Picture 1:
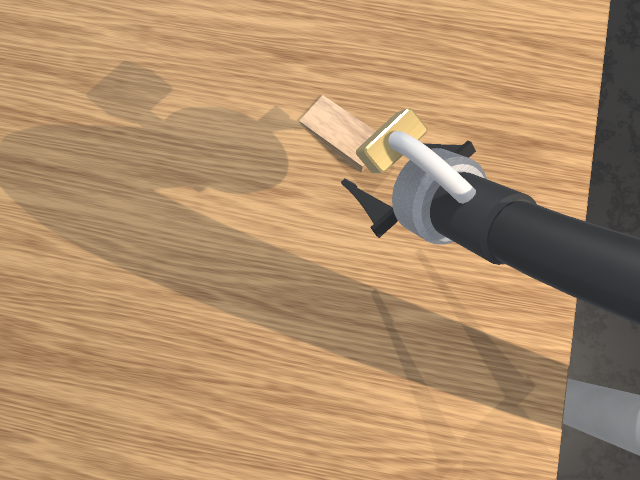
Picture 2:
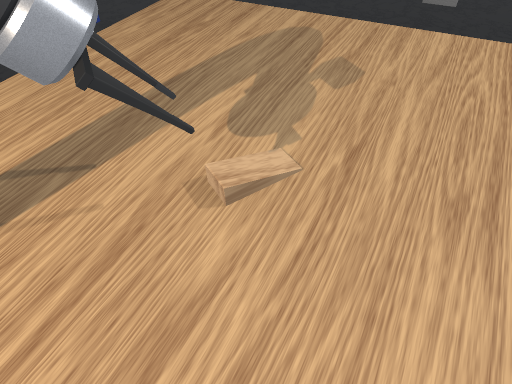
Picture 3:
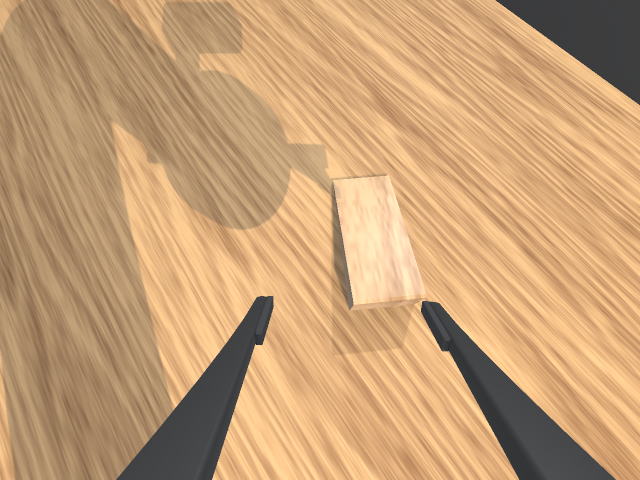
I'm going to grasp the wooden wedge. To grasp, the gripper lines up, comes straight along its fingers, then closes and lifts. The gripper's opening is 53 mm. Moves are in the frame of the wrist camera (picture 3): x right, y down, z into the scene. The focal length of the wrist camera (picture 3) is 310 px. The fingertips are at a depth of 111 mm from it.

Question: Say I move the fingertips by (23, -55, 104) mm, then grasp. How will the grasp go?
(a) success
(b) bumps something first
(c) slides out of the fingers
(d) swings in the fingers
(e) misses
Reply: a

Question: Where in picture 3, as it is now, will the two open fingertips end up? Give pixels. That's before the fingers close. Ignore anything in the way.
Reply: (328, 193) and (405, 195)

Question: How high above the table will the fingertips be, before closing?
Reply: 4 mm

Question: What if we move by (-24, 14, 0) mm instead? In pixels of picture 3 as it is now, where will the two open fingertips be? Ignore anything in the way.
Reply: (208, 339) and (355, 344)

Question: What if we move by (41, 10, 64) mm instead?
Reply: (363, 297) and (457, 300)

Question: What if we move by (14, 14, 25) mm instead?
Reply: (313, 320) and (433, 324)
